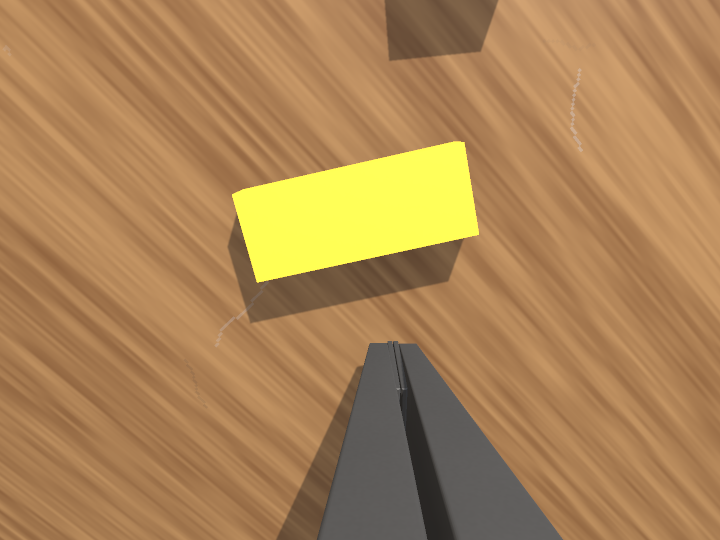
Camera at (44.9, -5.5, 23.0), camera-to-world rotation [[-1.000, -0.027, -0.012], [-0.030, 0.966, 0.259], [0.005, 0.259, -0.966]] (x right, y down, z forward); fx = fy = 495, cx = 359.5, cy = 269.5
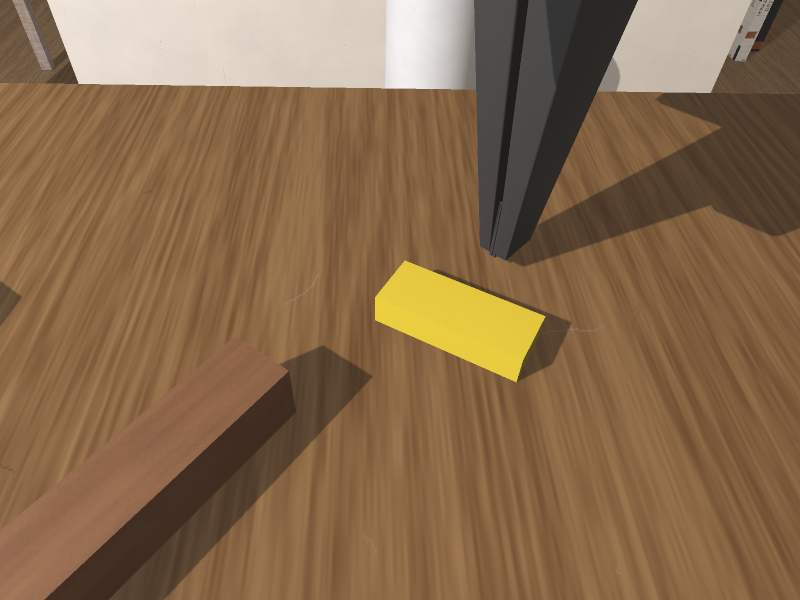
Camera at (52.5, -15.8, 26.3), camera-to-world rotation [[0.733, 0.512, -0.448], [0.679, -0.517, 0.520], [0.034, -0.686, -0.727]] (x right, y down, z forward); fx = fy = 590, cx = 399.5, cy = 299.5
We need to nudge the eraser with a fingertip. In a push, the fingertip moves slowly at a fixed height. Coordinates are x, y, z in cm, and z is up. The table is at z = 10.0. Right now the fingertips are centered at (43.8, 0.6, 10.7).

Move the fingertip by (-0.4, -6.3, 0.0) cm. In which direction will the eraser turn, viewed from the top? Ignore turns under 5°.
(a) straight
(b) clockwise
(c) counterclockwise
c

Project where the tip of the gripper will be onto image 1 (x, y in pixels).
(421, 131)

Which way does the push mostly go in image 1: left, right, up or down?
up

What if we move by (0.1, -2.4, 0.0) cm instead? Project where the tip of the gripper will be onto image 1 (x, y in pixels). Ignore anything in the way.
(390, 285)
